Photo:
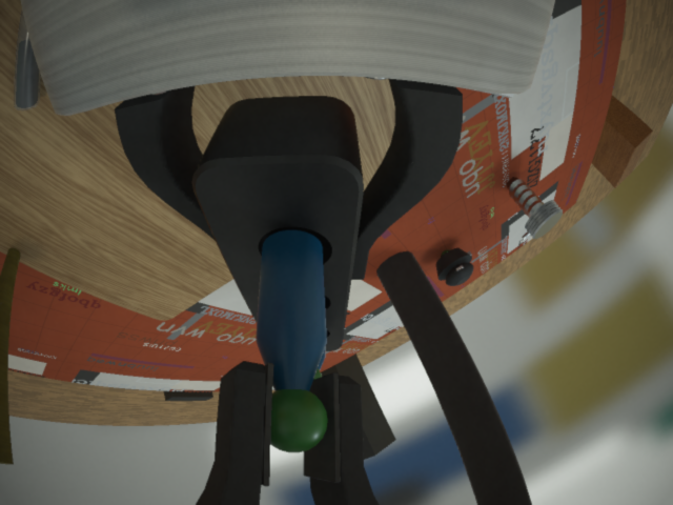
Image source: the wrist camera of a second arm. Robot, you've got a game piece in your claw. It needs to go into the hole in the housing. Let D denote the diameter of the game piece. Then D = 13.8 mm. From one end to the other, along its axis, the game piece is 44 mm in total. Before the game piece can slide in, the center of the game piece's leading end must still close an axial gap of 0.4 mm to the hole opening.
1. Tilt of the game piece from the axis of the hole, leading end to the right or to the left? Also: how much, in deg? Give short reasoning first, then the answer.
Leading end at (292, 247)
30 mm back along its center line: (291, 379)
If it were straight, that would be at (284, 378)
The difference has a component of 7.5 px to the right
At about 5.4 px/mm, that's 7.5 / 5.4 = 1.4 mm
Its tail end leans asin(1.4 / 30) = 3° that way, so its leading end points to the left
Final answer: Left, 3 degrees
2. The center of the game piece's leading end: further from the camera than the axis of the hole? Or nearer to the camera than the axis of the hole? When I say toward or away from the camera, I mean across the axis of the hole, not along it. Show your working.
Leading end at (292, 247), hole at (295, 250)
Gap along the axis ≈ 0.4 mm
Pushed straight in, it lands at (292, 245)
Its miss has a component of 4.8 px nearer to the camera
Scale that way ≈ 2.5 px/mm
Offset = 4.8 / 2.5 = 1.9 mm
Final answer: Nearer
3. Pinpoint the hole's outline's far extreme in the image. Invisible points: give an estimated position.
(293, 270)
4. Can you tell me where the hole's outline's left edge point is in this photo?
(258, 247)
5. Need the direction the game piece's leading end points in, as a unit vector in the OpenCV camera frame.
[-0.06, -0.82, 0.57]
